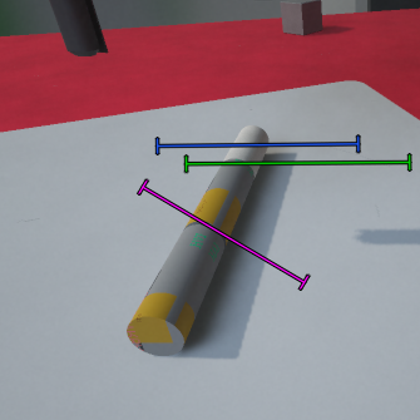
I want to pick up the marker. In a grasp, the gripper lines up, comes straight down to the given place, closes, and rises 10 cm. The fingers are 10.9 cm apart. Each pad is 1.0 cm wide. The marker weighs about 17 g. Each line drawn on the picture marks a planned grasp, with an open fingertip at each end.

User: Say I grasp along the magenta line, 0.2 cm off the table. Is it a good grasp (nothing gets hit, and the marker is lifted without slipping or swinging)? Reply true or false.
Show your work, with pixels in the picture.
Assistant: Open fingertips: (142, 187) and (304, 282)
Way in: clear.
The fingers overlap it by 1.4 cm from their tips.
Width at the pads: 2.6 cm
Once gripped, the pads press on it head-on.
Weight: about 17 g
Center of mass: (220, 207), 0.8 cm horizontally from the middle of where it's gripped
The pads can hold that.
Answer: true
